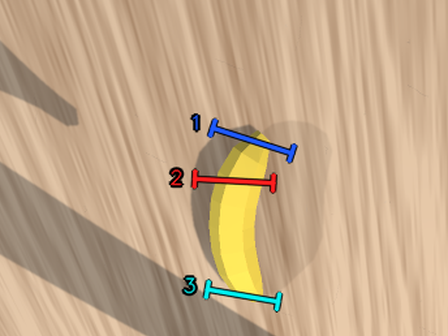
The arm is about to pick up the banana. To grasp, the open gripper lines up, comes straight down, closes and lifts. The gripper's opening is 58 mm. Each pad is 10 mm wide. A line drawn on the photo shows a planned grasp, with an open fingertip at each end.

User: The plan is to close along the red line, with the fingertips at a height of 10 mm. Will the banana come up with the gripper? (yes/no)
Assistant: yes
